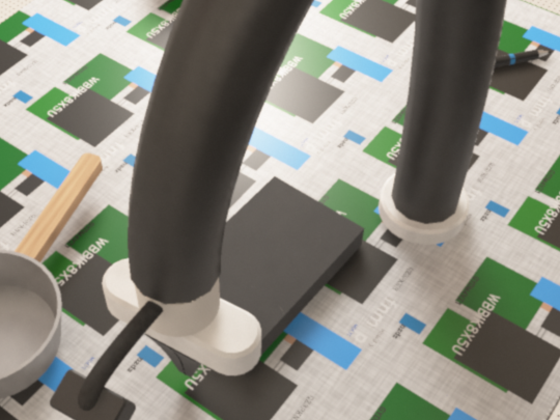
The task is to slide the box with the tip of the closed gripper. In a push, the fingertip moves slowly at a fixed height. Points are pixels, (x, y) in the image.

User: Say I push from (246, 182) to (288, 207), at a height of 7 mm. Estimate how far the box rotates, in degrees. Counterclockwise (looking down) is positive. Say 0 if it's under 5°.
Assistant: -16

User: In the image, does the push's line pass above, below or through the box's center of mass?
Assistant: Above it

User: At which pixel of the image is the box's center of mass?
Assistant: (263, 264)
